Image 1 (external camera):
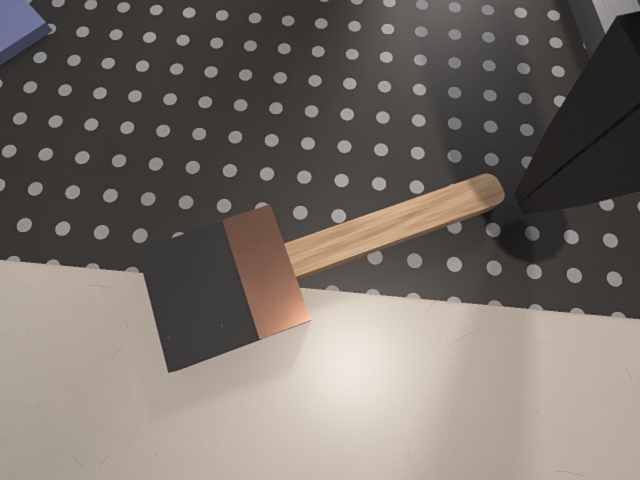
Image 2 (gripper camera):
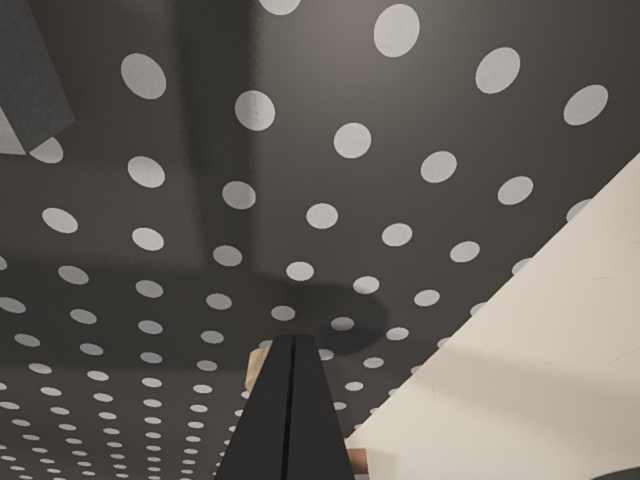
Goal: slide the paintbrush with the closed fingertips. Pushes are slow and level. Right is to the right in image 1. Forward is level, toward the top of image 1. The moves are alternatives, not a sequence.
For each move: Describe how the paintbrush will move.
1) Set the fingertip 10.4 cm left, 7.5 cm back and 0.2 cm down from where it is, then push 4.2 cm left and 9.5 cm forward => It slides, and turns counterclockwise by about 30° (seen from above).
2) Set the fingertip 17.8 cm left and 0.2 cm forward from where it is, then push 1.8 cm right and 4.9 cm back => It slides, and turns counterclockwise by about 20° (seen from above).
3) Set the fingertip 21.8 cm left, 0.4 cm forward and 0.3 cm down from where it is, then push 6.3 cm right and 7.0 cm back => It slides, and turns counterclockwise by about 30° (seen from above).
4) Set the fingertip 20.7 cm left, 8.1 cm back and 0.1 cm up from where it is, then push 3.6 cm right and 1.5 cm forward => It slides along with almost no turn.
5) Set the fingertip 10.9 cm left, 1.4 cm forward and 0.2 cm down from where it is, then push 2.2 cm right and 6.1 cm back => It slides, and turns clockwise by about 30° (seen from above).
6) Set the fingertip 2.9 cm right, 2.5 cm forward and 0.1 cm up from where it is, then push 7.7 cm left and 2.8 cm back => It slides along with almost no turn.
